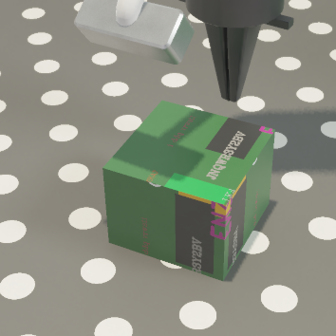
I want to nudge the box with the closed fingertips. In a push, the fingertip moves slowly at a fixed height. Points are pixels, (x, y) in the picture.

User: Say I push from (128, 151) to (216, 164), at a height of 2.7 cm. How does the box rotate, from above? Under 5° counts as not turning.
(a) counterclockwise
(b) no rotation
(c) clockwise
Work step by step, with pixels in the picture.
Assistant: In the picture, it goes mostly right.
The center of mass is at (191, 186). Projected to the push's height, it's at (191, 192).
The push's line passes above the center of mass.
Pushing right, above the center of mass, turns it clockwise.
Answer: c
